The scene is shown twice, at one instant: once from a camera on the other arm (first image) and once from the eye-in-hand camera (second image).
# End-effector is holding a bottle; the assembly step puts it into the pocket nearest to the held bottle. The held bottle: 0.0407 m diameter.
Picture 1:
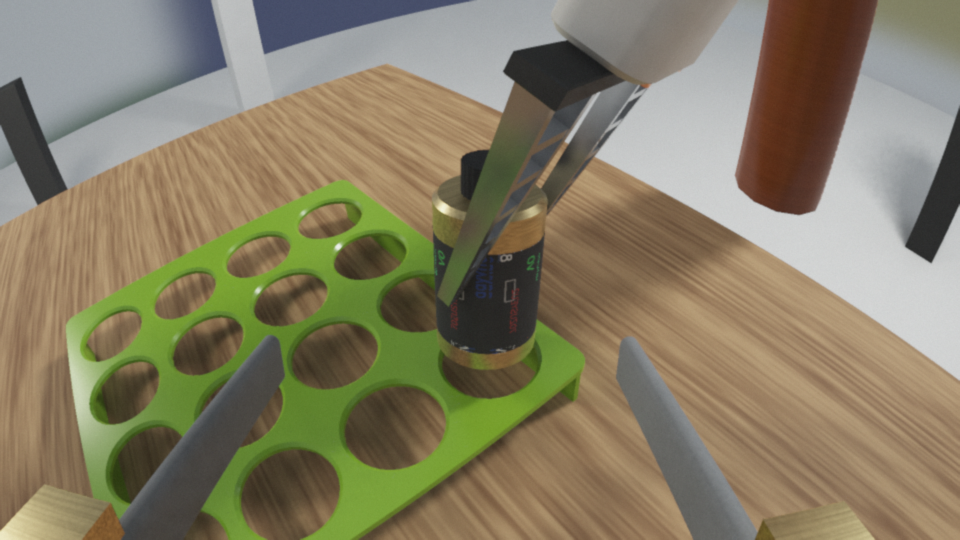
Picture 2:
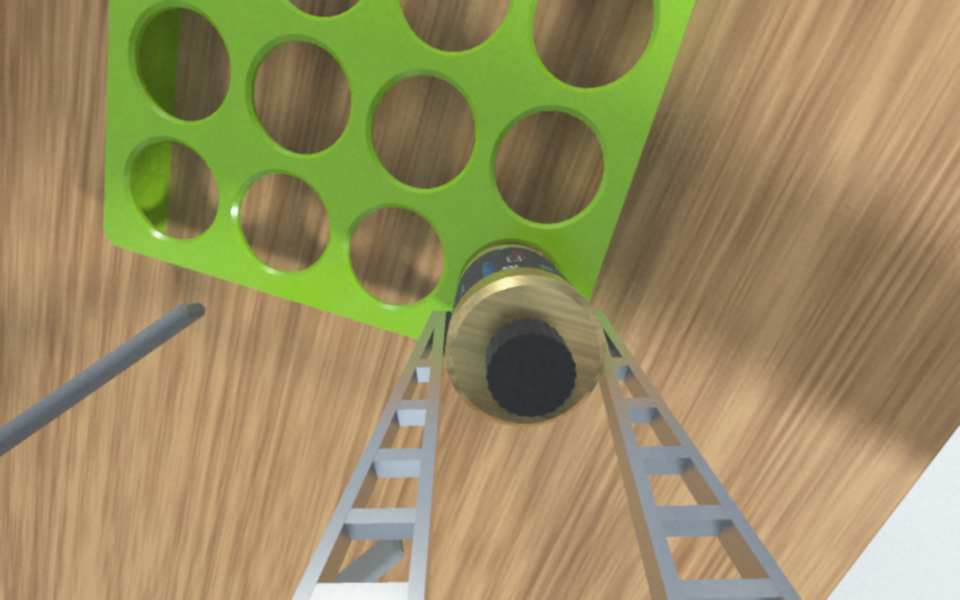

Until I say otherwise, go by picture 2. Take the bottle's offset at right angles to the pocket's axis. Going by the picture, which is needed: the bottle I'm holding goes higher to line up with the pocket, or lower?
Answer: lower

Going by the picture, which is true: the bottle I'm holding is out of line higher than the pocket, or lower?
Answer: higher

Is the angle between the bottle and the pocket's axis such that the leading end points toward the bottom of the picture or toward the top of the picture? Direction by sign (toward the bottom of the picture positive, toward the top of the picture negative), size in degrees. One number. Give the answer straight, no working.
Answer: 1

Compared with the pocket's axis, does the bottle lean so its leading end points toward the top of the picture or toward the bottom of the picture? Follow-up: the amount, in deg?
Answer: Down, 1 degree

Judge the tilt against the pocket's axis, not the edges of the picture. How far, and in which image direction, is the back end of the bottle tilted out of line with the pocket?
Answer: 8° to the right

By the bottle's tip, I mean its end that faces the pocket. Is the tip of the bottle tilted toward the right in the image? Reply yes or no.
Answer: no

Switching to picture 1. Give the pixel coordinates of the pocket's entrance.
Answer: (489, 357)

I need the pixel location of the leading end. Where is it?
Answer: (485, 339)

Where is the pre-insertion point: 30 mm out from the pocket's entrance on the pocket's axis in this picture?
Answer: (486, 308)

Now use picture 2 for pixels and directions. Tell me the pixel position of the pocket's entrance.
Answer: (510, 293)

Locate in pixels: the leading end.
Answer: (509, 296)

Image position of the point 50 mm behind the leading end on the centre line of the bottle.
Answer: (520, 335)

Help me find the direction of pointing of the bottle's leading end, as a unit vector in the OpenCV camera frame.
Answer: [-0.01, -0.25, 0.97]

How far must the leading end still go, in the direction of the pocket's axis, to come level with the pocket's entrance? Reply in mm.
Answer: 11 mm

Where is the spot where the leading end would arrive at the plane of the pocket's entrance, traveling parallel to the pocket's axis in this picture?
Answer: (511, 289)

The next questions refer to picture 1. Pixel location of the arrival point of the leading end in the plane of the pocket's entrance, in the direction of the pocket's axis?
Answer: (486, 356)

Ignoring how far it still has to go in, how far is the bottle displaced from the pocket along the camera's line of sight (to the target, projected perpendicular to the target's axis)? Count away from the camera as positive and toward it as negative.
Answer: +1 mm

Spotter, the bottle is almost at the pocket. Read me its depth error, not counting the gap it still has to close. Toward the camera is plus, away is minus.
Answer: -1 mm
